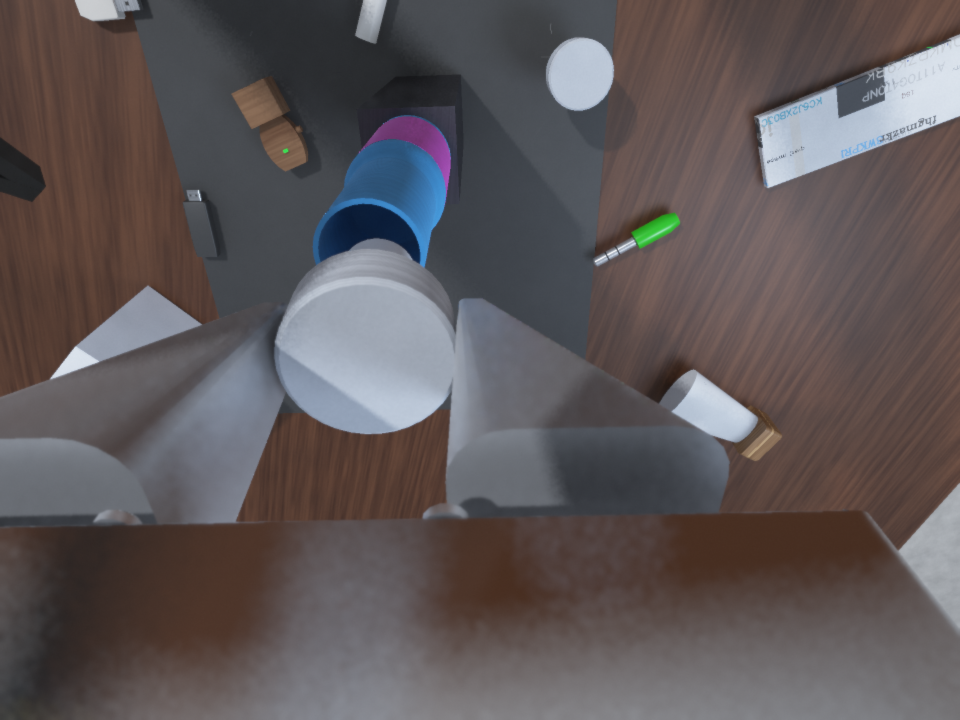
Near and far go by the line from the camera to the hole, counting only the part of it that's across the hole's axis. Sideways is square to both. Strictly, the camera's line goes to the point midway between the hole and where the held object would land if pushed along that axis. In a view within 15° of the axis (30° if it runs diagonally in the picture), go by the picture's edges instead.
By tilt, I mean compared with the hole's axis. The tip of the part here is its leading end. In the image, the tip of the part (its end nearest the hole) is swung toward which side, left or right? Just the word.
left
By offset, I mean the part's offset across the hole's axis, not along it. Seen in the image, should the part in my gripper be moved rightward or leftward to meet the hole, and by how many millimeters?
Leftward, 3.8 mm
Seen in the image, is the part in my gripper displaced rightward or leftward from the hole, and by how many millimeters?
Rightward, 3.8 mm
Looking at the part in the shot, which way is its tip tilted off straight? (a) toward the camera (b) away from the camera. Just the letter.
b
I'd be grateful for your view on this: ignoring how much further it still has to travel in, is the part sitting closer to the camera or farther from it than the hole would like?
farther
